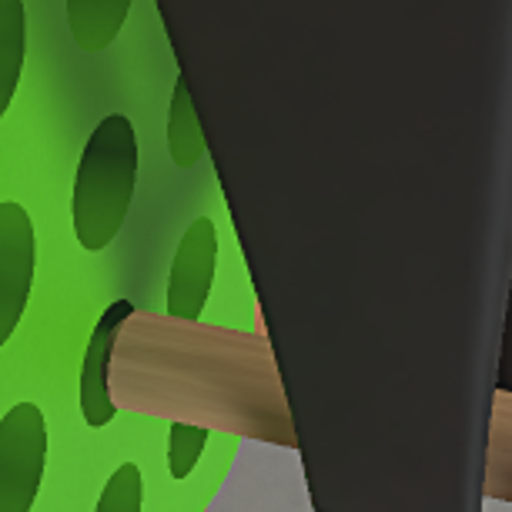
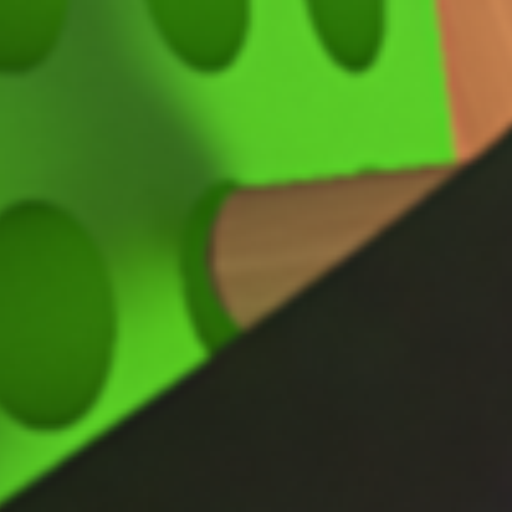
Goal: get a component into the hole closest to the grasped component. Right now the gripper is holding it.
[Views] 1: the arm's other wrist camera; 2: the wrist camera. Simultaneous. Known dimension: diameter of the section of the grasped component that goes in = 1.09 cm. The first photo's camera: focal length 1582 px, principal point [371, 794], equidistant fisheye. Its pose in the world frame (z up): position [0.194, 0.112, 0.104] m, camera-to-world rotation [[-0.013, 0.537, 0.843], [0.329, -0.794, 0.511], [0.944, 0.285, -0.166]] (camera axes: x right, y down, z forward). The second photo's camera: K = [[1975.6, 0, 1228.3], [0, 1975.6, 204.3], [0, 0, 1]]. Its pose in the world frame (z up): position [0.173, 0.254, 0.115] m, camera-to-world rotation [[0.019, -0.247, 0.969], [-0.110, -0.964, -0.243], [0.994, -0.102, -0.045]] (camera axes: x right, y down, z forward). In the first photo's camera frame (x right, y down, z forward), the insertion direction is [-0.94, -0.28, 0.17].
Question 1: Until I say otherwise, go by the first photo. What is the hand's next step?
It's lined up and straight, so push it straight in.
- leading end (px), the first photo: [116, 356]
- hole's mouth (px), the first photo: [110, 363]
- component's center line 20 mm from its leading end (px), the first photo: [291, 394]
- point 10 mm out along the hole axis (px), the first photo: [196, 382]
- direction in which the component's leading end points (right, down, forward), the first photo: [-0.95, -0.27, 0.16]
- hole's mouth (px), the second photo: [238, 278]
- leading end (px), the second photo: [236, 264]
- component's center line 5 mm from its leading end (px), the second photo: [304, 256]
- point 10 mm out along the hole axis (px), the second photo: [375, 264]
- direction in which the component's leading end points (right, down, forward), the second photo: [-0.99, 0.11, 0.05]
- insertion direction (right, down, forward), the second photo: [-0.99, 0.10, 0.05]
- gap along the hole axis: 0.2 mm
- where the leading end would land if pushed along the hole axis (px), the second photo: [233, 264]
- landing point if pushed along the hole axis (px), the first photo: [114, 356]
